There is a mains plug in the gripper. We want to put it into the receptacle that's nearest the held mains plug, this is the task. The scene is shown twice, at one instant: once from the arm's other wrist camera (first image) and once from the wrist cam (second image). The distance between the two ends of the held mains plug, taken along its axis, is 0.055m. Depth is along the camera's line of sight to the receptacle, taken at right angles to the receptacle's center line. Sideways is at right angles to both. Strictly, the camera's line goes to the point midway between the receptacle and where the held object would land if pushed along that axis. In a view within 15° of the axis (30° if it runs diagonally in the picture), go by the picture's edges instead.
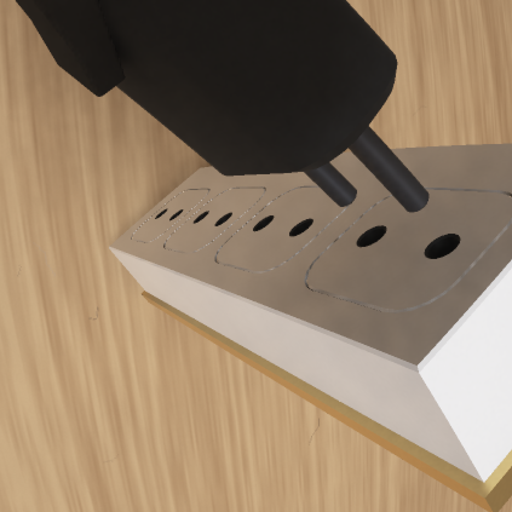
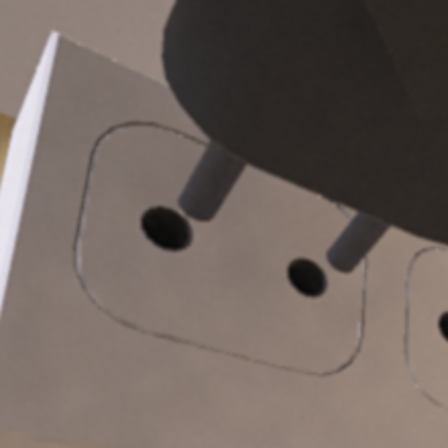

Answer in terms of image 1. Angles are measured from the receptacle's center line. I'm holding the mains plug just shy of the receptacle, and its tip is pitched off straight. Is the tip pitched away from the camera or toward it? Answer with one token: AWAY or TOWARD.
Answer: AWAY
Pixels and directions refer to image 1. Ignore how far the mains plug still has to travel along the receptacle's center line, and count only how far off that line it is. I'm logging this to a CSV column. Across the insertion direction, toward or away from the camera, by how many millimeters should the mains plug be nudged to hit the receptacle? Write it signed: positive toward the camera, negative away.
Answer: 1
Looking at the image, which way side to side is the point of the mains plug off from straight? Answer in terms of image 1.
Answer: Right
